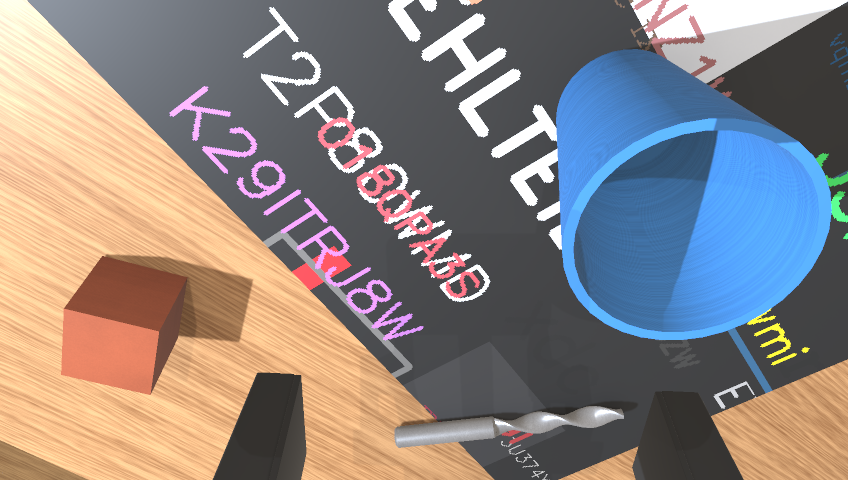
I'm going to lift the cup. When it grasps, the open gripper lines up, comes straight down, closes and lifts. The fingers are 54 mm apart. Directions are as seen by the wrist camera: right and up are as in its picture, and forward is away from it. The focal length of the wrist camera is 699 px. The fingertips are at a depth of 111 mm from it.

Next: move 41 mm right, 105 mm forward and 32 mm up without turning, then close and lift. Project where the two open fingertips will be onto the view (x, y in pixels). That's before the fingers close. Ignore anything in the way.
(495, 227) and (669, 236)

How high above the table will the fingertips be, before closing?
97 mm

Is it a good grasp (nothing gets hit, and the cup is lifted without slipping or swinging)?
Yes

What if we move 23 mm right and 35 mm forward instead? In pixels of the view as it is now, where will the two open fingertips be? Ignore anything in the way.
(440, 372) and (698, 384)

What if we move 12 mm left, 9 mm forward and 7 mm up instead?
(245, 361) and (557, 376)
